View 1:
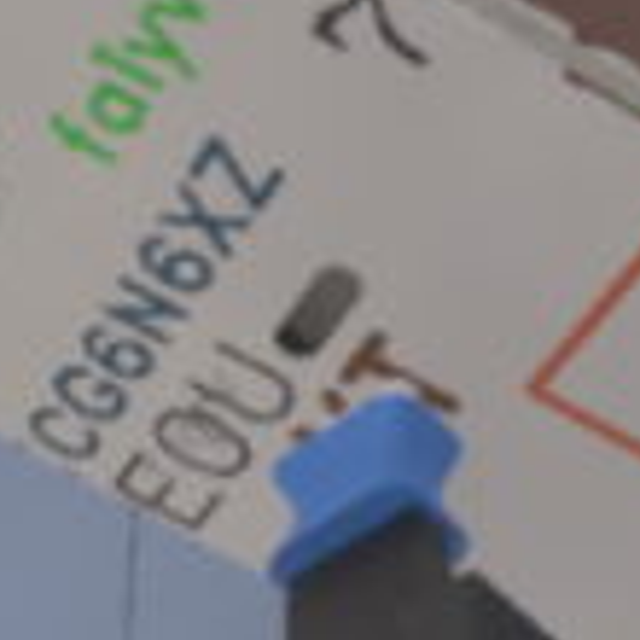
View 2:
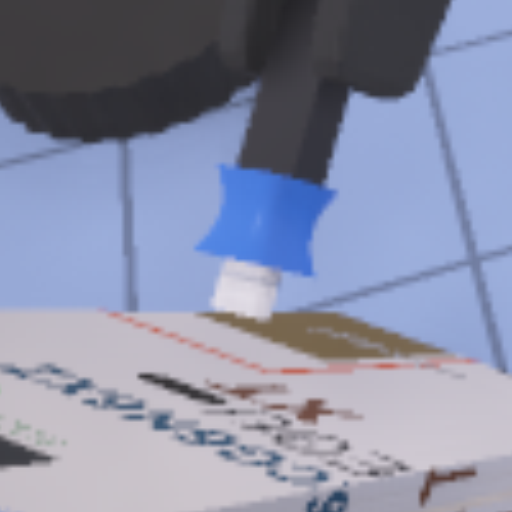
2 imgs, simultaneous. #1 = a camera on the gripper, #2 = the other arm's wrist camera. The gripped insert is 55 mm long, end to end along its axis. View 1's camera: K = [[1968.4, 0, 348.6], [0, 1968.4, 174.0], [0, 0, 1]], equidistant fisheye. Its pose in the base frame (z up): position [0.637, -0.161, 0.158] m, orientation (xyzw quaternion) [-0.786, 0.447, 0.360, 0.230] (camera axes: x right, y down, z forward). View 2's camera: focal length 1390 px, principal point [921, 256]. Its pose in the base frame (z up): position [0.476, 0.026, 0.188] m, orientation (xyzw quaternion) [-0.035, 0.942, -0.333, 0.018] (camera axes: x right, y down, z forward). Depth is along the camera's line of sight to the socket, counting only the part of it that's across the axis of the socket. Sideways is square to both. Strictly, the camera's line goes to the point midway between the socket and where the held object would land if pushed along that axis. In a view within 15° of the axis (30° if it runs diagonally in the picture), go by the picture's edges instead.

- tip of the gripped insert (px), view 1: [366, 413]
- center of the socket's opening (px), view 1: [318, 313]
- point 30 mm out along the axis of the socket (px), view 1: [245, 568]
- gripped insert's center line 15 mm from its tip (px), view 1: [367, 542]
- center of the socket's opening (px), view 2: [182, 388]
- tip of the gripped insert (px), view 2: [239, 314]
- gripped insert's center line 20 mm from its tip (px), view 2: [286, 151]
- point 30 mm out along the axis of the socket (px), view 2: [254, 135]
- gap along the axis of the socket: 0.88 cm
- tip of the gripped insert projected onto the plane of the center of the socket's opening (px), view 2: [219, 385]
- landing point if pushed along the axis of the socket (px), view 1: [382, 345]

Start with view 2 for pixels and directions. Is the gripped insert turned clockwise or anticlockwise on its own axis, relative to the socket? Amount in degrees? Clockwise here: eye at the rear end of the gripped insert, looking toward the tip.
clockwise, 20 deg

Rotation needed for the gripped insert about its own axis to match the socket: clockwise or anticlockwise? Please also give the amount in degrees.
anticlockwise, 20 deg

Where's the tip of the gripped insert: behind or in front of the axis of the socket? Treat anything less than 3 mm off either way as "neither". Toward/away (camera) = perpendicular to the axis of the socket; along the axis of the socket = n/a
behind

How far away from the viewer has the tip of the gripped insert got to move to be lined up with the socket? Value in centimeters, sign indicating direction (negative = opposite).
-0.49

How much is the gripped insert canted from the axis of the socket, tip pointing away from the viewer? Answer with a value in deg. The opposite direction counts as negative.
-9

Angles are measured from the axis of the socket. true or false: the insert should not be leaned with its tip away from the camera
false
